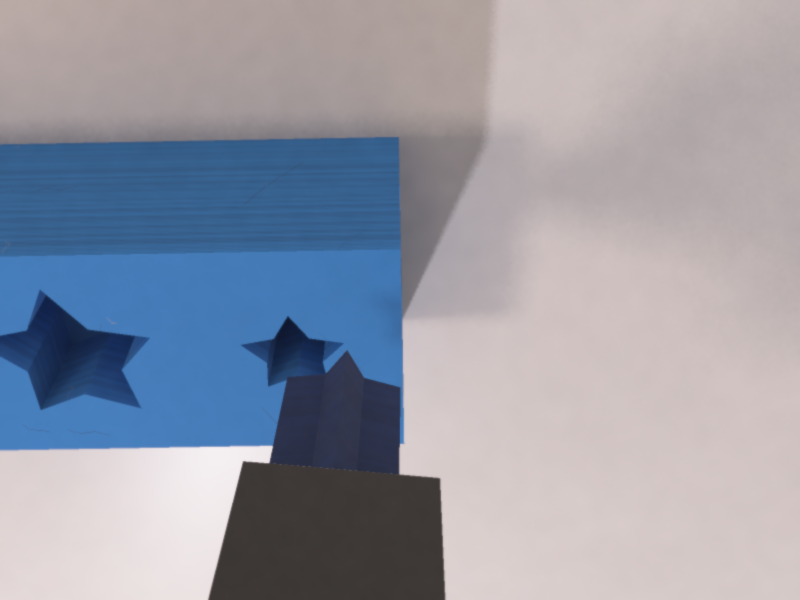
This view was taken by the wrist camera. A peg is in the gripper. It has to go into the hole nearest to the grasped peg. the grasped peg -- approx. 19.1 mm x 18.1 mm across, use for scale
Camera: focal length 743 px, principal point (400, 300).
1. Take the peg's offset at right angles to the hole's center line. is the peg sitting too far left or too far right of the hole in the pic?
too far right
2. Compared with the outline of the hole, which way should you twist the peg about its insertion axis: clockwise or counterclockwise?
Twist it counterclockwise.
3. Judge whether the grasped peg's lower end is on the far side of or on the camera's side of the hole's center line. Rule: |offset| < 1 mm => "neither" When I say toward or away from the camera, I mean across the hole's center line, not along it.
camera's side
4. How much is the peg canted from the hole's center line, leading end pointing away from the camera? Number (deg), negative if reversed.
5.9
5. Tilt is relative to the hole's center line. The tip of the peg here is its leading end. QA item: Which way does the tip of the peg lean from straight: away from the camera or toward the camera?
The tip leans 5.9° away from the camera.
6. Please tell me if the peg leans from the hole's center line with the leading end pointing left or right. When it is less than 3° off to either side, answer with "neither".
neither
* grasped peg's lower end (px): (343, 395)
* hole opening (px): (294, 356)
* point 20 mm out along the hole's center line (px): (282, 435)
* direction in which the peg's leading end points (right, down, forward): [0.01, -0.56, 0.83]
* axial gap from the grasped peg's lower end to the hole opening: 19.2 mm
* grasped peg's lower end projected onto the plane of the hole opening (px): (348, 320)
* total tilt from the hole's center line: 6.2°
